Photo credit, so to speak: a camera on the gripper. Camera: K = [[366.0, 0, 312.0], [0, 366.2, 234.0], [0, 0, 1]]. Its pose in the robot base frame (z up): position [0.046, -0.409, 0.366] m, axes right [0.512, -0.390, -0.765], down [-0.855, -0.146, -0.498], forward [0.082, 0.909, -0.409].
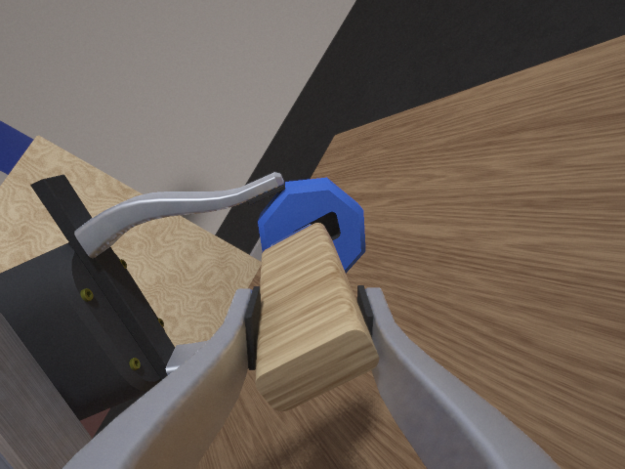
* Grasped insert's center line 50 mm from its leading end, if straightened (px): (299, 306)
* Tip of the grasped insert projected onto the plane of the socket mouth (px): (296, 237)

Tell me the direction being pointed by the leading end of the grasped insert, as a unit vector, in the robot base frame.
[0.34, 0.93, -0.11]
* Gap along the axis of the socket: 0.7 cm

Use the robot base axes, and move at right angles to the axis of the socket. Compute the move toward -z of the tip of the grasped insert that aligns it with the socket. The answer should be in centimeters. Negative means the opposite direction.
0.6

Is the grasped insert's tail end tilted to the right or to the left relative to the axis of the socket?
Right

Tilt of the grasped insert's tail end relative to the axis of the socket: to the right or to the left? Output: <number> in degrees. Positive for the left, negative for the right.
-2

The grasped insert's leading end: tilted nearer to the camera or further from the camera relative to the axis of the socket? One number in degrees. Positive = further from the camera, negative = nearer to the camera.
-5

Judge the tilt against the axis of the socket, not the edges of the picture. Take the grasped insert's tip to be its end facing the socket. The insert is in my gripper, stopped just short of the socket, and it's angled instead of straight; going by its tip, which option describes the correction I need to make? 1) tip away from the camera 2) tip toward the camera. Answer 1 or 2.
1

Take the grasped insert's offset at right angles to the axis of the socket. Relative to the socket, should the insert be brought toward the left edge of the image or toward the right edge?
It should be brought toward the right edge.

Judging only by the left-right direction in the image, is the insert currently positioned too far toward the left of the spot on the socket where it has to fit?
Yes

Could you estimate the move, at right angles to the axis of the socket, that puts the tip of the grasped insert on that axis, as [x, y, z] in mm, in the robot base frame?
[6.2, -3.3, -6.1]
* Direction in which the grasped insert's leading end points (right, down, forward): [-0.11, -0.38, 0.92]
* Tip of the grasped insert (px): (296, 243)

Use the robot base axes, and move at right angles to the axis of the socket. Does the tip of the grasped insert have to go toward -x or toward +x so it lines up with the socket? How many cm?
+x, 0.6 cm
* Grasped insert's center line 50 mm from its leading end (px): (309, 321)
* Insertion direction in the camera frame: [-0.06, -0.30, 0.95]
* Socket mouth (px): (318, 233)
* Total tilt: 6°
